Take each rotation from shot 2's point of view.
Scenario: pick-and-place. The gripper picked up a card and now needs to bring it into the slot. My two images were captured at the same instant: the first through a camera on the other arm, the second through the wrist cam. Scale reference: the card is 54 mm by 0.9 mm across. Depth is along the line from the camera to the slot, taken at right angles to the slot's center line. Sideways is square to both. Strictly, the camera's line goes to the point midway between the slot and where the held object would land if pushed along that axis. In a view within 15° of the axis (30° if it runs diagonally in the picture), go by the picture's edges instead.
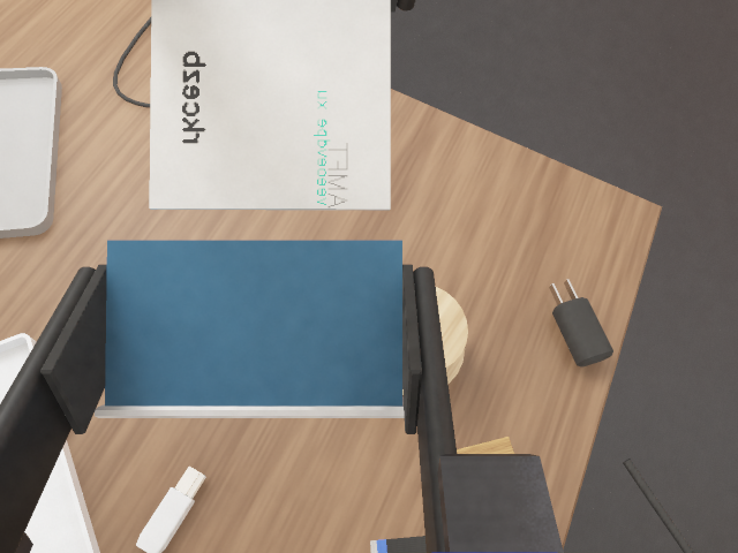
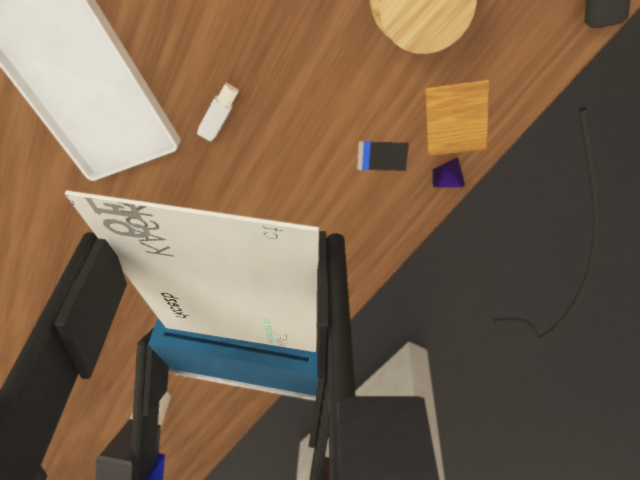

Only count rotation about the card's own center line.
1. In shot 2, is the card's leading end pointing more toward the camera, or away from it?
Away
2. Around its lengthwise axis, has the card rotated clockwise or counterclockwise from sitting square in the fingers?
Clockwise
